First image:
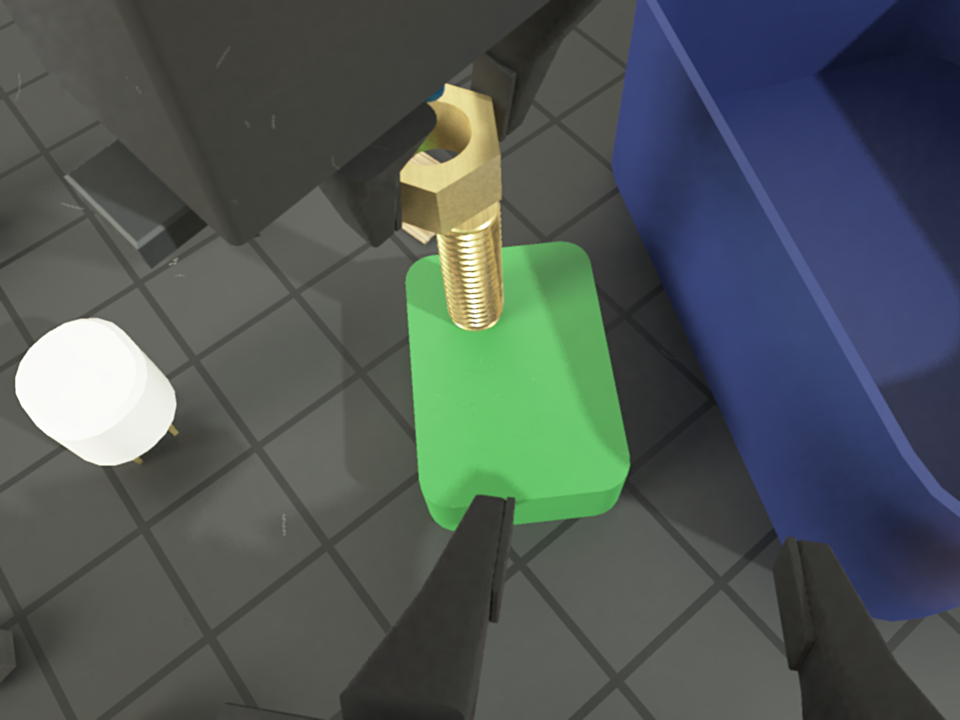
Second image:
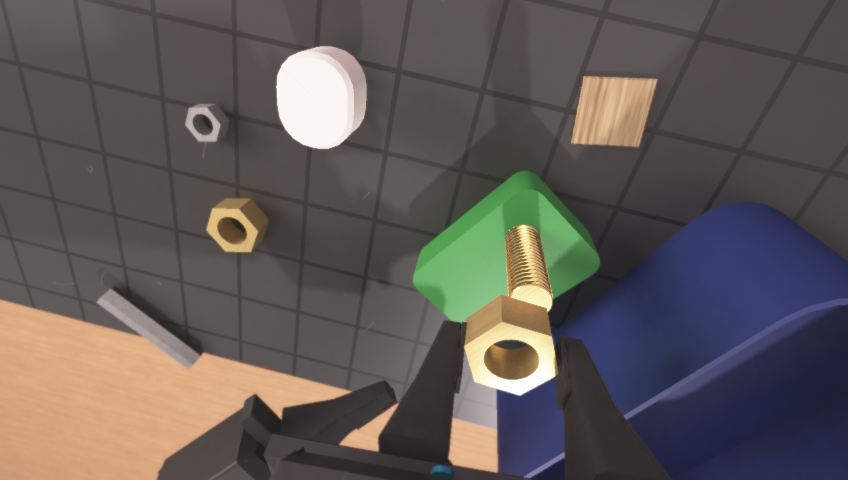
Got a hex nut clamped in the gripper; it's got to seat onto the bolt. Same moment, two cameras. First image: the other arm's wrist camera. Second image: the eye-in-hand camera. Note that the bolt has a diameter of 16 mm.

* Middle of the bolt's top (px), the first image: [465, 204]
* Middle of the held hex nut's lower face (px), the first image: [436, 179]
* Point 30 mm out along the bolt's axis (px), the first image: [456, 107]
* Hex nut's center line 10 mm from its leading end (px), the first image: [431, 145]
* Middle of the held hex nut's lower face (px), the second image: [509, 330]
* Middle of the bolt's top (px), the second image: [530, 302]
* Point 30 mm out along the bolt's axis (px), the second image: [538, 363]
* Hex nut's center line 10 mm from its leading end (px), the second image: [510, 351]
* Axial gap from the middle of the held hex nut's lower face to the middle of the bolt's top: 16 mm
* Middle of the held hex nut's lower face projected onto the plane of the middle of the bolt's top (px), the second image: [508, 300]
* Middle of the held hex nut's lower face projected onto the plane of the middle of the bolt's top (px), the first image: [443, 226]

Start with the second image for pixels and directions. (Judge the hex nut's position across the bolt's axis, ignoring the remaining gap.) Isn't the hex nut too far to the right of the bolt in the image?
No

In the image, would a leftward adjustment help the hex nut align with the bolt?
No
